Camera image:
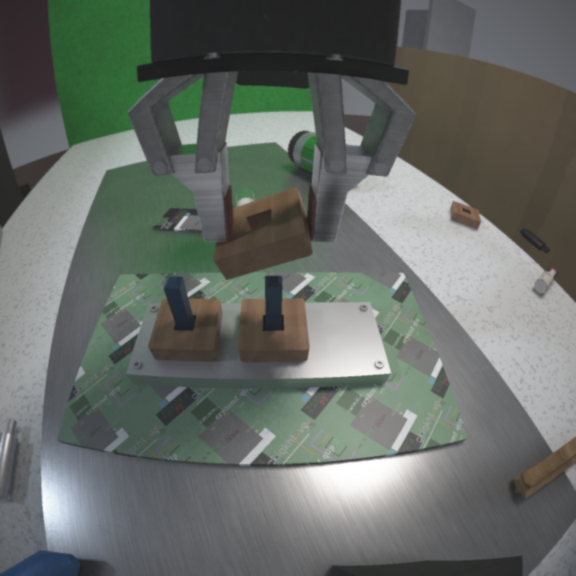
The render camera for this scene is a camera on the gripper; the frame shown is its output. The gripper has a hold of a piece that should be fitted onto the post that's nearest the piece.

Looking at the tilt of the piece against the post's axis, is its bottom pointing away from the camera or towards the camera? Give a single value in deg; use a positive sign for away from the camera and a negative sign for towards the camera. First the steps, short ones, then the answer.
Bottom at [267, 240]
10 mm back along its center line: [258, 221]
If it were straight, that would be at [267, 219]
The difference has a component of 0.4 px towards the camera
At about 1.31 px/mm, that's 0.4 / 1.31 = 0.3 mm
Its rear end leans asin(0.3 / 10) = 2° that way, so its bottom points away from the camera
Answer: 2
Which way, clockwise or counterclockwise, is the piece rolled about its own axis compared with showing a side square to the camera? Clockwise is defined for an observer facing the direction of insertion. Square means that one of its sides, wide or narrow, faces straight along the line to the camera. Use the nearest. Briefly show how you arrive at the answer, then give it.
Across its bottom, its midline runs from [229, 252] to [308, 228]
Square to the camera, that would run from [229, 259] to [306, 222]
So it's rolled about 15° clockwise
Answer: Clockwise
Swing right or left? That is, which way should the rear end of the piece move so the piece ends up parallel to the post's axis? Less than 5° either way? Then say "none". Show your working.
Bottom at [267, 240]
10 mm back along its center line: [258, 221]
If it were straight, that would be at [267, 219]
The difference has a component of 9.2 px left
At about 2.59 px/mm, that's 9.2 / 2.59 = 3.6 mm
Its rear end leans asin(3.6 / 10) = 21° that way, so its bottom points right
Answer: Right
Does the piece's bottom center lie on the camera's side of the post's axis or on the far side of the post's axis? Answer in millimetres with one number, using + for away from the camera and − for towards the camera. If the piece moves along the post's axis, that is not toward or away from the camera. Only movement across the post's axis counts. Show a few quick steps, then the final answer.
Bottom at [267, 240], post at [273, 278]
Gap along the axis ≈ 19.5 mm
Pushed straight on, it lands at [267, 276]
Its miss has a component of 2.0 px away from the camera
Scale that way ≈ 1.49 px/mm
Offset = 2.0 / 1.49 = 1.3 mm
Answer: 1.3
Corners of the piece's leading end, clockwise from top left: [232, 229], [304, 206], [313, 255], [225, 281]
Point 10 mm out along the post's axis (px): [273, 260]
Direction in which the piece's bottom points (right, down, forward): [0.31, 0.64, 0.70]
